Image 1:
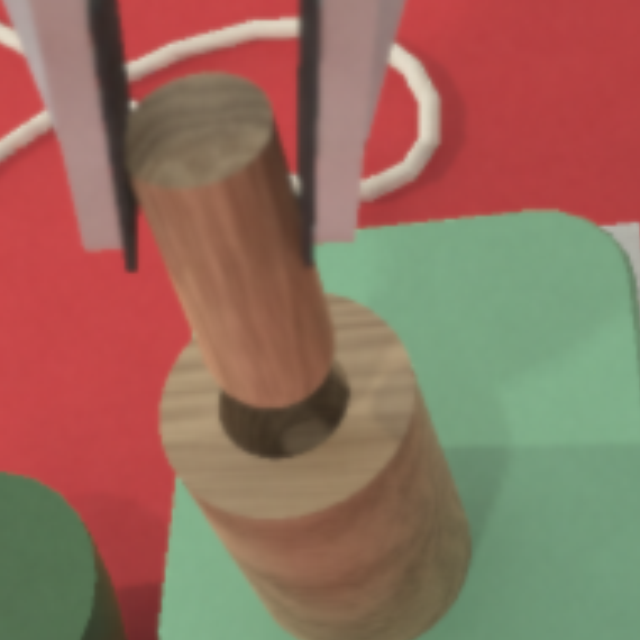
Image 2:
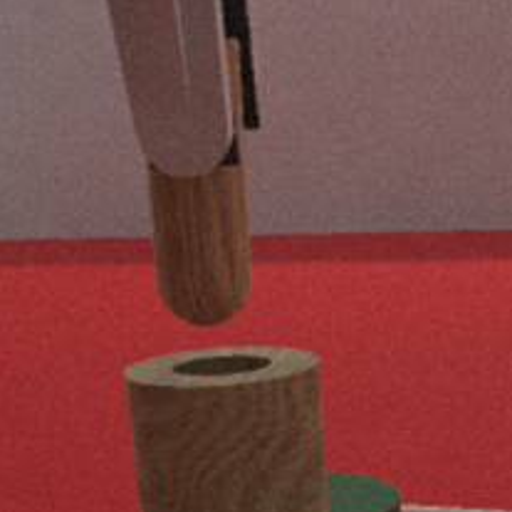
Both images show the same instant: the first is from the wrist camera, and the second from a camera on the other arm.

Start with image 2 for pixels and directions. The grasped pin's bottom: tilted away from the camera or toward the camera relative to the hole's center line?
away
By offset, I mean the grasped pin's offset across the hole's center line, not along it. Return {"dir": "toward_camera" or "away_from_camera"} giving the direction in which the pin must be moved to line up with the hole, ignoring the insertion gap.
{"dir": "away_from_camera"}
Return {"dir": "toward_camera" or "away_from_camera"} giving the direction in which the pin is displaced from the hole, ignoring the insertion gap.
{"dir": "toward_camera"}
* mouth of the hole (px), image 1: [282, 398]
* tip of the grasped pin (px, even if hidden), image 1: [280, 376]
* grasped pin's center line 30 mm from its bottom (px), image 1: [210, 172]
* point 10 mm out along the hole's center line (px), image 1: [256, 345]
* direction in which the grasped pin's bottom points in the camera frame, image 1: [0.29, 0.64, 0.71]
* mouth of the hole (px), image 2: [222, 365]
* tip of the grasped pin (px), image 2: [207, 324]
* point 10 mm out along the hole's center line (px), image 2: [215, 290]
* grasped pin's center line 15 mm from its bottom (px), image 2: [199, 209]
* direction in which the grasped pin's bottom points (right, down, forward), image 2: [0.03, 0.92, 0.39]
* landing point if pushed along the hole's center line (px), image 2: [211, 367]
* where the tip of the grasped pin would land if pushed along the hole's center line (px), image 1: [295, 406]
